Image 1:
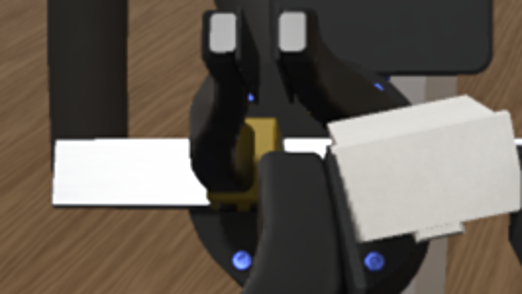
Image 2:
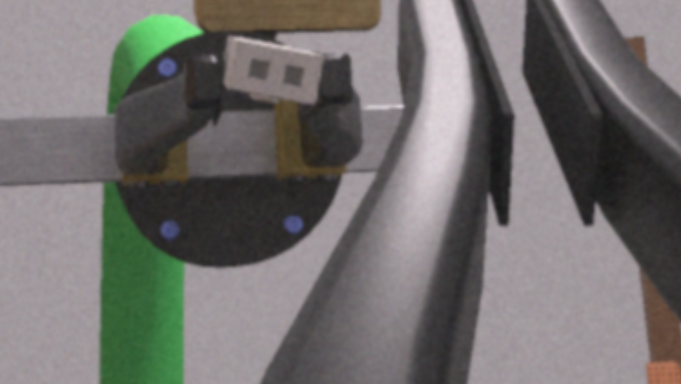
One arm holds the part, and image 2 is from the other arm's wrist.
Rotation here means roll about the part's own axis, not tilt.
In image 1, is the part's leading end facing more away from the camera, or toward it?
Away

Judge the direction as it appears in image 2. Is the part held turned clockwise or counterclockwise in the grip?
Clockwise

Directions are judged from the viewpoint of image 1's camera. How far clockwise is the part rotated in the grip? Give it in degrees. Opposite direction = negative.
-12.0

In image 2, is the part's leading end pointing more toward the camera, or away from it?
Toward

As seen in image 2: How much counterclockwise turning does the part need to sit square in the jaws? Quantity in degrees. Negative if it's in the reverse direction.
12.0

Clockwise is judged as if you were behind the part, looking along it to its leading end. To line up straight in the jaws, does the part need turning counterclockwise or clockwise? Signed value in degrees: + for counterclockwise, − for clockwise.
-12.0
